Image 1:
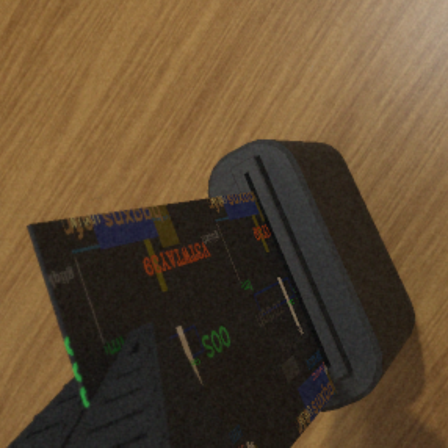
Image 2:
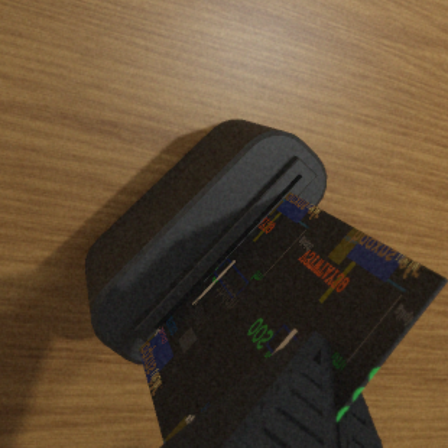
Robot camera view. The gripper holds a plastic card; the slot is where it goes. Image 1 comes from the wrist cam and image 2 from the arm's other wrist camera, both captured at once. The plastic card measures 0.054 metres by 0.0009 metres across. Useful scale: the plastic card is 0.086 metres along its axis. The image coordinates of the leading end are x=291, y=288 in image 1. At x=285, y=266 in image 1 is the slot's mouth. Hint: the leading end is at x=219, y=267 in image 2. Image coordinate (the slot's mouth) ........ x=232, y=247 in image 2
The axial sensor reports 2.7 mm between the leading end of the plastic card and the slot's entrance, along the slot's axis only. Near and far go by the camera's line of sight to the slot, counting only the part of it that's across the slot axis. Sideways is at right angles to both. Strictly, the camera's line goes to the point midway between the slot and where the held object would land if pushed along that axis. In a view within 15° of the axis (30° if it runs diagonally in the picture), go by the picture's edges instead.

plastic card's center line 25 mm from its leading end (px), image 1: x=254, y=309
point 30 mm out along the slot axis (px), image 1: x=239, y=287
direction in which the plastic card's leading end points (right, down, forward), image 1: [0.33, 0.11, 0.94]
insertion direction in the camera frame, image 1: [0.34, 0.11, 0.94]
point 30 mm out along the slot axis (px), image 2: x=261, y=278
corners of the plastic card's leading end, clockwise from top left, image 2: x=286, y=195, x=288, y=197, x=145, y=346, x=143, y=344
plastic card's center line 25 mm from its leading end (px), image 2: x=242, y=295
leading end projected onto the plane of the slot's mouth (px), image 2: x=217, y=264
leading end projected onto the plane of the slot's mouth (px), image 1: x=295, y=286
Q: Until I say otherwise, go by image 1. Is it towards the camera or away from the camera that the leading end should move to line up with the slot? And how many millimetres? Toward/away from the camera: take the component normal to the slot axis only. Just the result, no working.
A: 0.1 mm away
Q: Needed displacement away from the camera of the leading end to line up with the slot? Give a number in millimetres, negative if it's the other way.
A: 0.1
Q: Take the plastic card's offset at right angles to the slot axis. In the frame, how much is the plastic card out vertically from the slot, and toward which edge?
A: 5.6 mm, toward the bottom edge
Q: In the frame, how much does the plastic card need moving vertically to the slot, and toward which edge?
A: 5.6 mm, toward the top edge
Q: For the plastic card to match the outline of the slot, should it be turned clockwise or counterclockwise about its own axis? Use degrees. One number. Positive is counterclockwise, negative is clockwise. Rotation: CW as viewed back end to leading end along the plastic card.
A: 1
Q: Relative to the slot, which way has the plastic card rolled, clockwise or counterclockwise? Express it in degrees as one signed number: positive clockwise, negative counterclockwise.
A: 1
